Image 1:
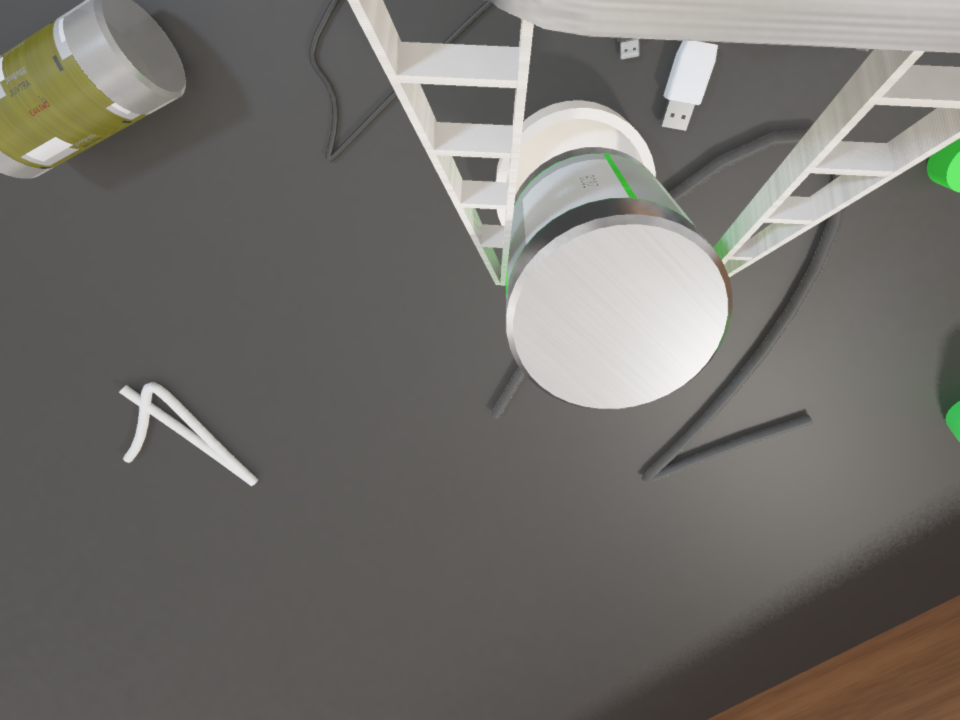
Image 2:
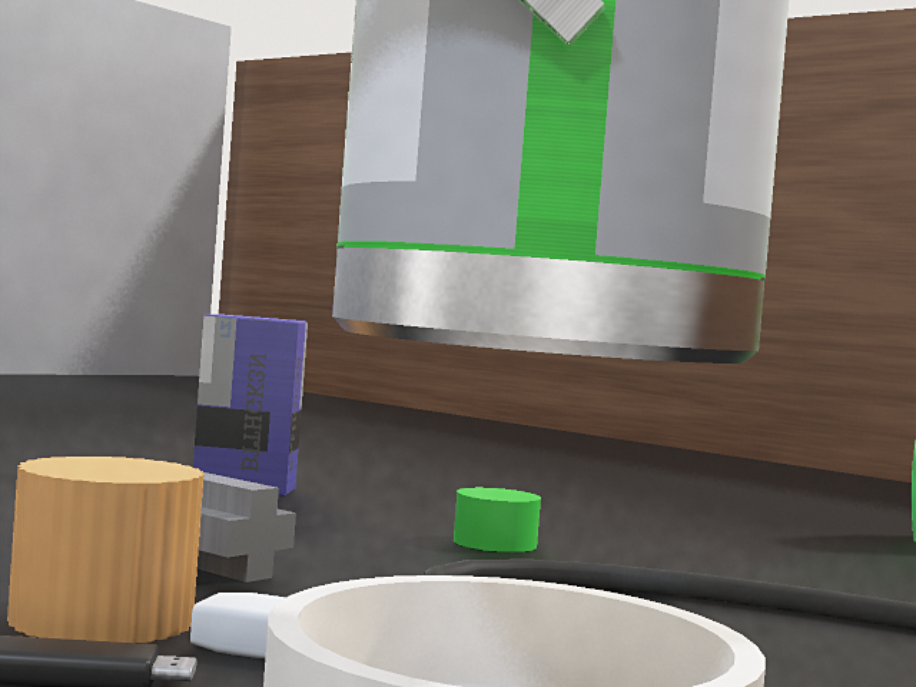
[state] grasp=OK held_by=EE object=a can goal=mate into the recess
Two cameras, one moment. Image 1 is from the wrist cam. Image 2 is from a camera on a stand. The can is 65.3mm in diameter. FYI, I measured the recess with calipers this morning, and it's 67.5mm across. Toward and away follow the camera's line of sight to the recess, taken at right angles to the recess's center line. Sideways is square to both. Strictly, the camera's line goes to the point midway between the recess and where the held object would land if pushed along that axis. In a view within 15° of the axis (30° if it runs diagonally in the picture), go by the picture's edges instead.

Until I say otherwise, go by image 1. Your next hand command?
It's lined up and straight, so push it straight in.
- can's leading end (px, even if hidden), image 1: (585, 227)
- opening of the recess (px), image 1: (574, 194)
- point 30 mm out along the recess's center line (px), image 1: (581, 214)
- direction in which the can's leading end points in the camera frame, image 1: [0.04, -0.55, 0.83]
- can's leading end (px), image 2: (542, 345)
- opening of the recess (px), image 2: (514, 629)
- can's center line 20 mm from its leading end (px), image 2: (553, 216)
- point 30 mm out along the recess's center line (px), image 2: (530, 438)
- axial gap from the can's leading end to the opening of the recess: 44.5 mm
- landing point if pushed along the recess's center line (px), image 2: (519, 630)
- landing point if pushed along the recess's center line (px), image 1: (574, 195)
